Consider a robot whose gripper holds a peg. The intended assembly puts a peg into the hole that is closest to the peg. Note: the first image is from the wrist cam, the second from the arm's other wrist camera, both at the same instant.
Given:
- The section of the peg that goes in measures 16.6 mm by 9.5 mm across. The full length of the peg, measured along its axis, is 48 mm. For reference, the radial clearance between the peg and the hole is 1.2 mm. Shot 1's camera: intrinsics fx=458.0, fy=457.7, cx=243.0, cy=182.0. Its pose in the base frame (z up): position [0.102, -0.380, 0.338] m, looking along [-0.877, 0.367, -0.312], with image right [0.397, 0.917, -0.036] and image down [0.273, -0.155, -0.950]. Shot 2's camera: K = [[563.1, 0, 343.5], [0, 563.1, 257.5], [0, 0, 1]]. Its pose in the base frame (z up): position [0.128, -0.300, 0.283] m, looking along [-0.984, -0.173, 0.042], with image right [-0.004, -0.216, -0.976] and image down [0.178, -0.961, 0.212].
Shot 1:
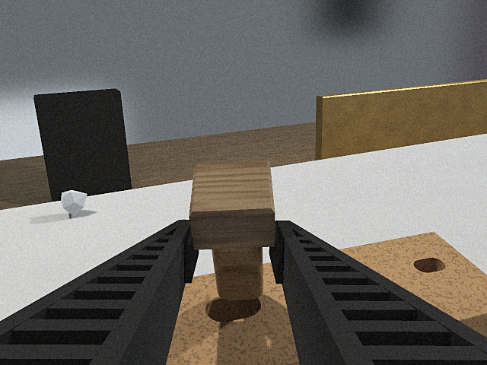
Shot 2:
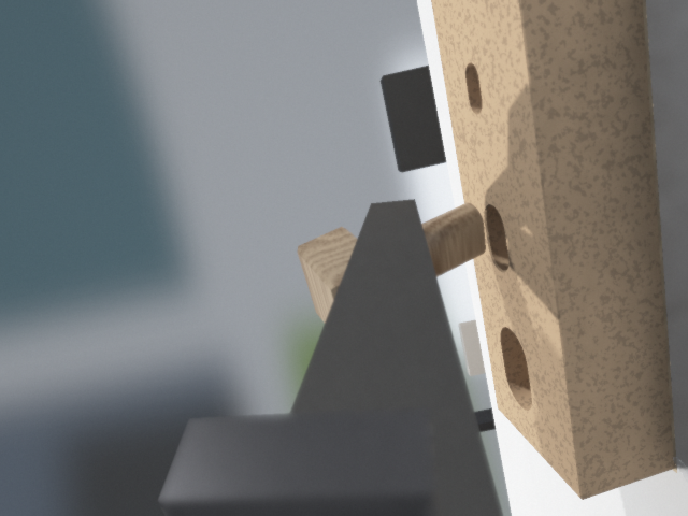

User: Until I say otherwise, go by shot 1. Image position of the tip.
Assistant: (240, 288)
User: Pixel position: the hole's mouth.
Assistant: (233, 306)
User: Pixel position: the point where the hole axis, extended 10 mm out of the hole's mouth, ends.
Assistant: (233, 284)
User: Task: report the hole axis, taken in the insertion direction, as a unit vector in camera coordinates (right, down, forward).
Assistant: [-0.02, 0.89, 0.46]
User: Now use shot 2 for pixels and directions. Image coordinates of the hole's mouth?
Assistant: (496, 238)
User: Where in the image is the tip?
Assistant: (474, 228)
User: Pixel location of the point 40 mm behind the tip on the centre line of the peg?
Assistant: (351, 288)
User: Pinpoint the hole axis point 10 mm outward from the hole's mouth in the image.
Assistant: (462, 247)
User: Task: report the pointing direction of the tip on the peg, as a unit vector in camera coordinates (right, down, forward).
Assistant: [0.87, -0.41, 0.26]
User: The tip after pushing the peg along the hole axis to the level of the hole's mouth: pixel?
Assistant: (489, 224)
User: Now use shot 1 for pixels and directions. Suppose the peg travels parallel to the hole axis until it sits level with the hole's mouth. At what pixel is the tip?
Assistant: (240, 298)
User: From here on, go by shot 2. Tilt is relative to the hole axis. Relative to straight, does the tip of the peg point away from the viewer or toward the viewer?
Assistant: away
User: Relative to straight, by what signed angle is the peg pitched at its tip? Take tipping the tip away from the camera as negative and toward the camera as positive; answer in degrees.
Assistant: -8°
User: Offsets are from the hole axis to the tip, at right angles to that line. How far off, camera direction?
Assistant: 2.0 mm too far from the camera.
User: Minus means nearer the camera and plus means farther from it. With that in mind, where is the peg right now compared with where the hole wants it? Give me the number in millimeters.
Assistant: +2.0 mm
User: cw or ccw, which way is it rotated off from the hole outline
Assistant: cw
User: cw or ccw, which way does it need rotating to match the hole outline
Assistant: ccw
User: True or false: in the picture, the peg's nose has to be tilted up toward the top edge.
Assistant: False
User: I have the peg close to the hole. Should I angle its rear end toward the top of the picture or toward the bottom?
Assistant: Top
